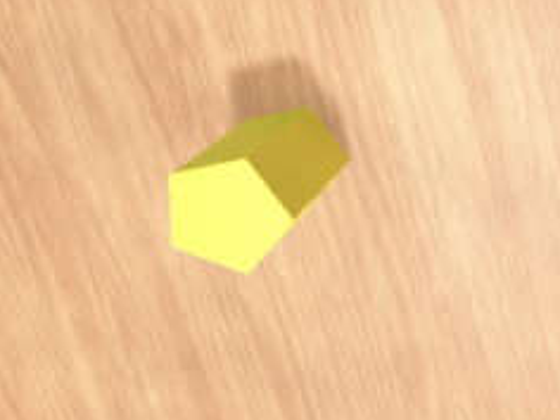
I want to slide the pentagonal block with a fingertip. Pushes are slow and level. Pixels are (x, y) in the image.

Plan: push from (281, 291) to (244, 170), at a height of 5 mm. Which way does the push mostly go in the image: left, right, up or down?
up

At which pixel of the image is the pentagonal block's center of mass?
(261, 182)

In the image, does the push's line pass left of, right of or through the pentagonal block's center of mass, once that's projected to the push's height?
Left of it

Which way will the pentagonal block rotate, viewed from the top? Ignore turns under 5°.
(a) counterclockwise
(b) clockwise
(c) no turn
b
